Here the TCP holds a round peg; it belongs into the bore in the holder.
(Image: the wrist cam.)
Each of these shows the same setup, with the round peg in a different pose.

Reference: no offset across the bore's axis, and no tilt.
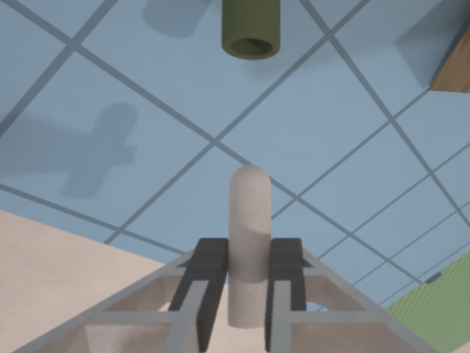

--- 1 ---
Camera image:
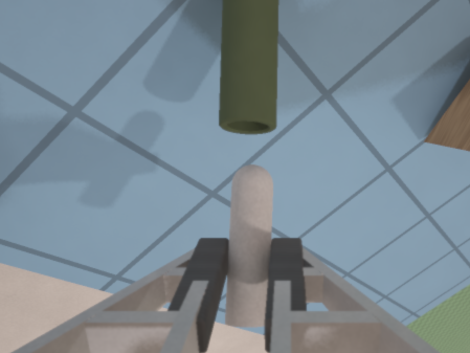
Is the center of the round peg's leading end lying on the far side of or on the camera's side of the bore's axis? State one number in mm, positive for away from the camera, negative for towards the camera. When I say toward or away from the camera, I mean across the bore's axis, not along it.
-2
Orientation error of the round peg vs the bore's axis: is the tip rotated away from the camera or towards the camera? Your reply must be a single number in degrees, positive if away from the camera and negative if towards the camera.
2
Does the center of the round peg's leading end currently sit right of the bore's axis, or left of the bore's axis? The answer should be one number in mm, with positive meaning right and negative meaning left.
2
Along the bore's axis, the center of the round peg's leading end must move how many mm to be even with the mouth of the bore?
10 mm

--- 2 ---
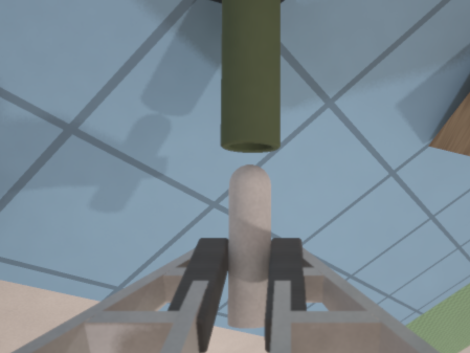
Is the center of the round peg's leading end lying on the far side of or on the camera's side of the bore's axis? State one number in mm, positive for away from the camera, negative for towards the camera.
0
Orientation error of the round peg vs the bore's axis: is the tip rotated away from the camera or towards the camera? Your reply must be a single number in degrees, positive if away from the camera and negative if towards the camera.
0
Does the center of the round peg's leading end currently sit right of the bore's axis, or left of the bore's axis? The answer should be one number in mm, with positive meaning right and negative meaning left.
0
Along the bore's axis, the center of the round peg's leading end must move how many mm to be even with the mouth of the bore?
4 mm

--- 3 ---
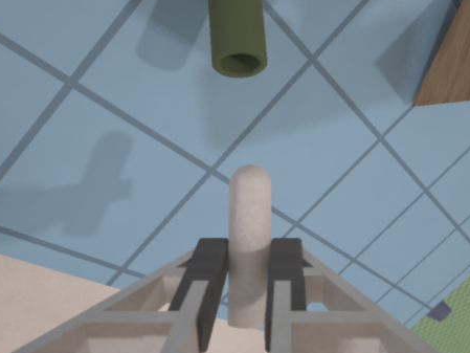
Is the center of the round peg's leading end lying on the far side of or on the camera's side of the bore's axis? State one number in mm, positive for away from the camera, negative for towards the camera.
-3
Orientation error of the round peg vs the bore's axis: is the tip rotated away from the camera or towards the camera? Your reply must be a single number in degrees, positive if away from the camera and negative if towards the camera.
-8
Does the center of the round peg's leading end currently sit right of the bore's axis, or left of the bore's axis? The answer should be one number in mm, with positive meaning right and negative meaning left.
1
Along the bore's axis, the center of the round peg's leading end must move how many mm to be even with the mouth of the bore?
27 mm

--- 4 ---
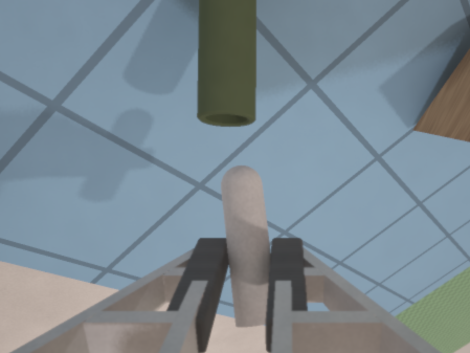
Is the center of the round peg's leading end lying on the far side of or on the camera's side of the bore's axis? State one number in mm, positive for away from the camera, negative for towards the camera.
-1
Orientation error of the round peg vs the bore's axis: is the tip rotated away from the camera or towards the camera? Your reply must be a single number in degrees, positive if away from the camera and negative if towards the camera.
6
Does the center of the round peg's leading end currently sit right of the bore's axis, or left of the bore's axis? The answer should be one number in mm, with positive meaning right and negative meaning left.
3
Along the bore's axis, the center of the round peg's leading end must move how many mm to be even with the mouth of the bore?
11 mm

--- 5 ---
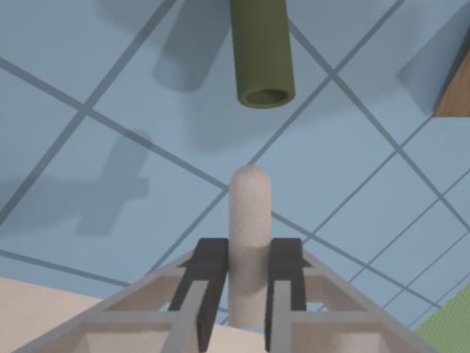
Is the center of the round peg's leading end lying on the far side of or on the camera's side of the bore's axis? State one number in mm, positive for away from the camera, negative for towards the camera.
0
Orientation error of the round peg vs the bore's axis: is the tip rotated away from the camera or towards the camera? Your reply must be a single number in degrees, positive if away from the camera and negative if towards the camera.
-5
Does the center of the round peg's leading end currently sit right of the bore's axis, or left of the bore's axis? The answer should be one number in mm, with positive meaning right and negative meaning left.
-5
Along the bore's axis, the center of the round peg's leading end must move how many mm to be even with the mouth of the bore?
16 mm

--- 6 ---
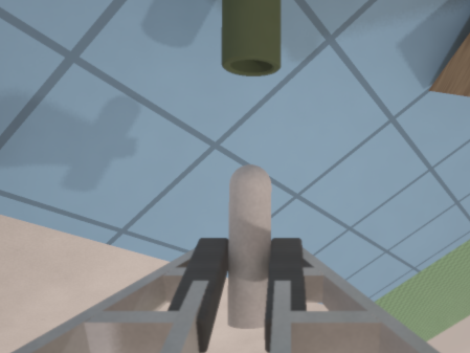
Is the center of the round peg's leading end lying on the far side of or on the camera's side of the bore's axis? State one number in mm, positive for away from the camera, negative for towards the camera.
-2
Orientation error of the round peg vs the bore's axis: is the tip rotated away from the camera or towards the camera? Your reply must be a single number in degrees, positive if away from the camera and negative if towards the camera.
2
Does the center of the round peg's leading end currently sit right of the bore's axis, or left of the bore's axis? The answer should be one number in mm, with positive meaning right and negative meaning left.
0
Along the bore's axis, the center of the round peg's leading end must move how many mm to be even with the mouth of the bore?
24 mm
